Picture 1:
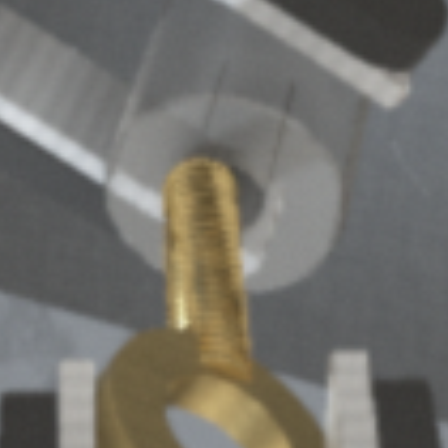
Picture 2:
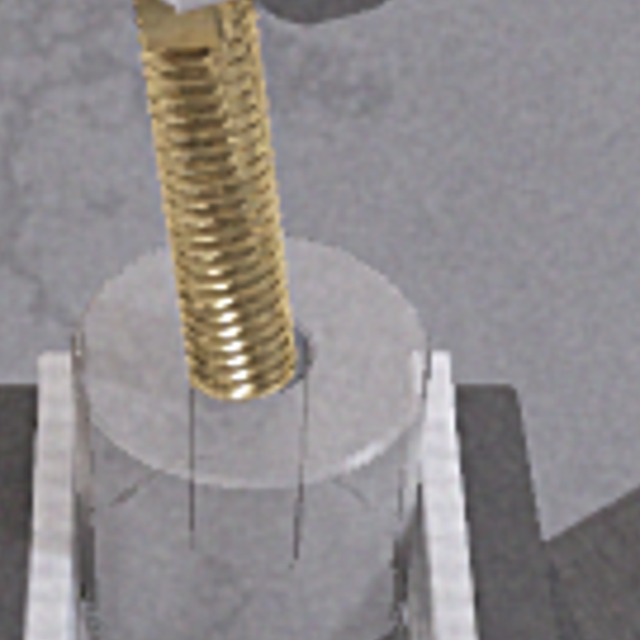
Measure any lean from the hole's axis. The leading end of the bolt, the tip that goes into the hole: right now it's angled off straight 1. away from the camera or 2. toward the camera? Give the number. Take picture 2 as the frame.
2

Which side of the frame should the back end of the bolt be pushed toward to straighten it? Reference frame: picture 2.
Right

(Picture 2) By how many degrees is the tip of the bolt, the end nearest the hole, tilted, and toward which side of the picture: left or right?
7.5° to the right

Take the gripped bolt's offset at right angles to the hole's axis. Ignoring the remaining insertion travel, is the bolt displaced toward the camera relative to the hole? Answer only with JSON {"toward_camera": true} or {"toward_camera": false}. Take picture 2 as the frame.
{"toward_camera": true}

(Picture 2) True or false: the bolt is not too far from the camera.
True

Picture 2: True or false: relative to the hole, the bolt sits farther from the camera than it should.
False
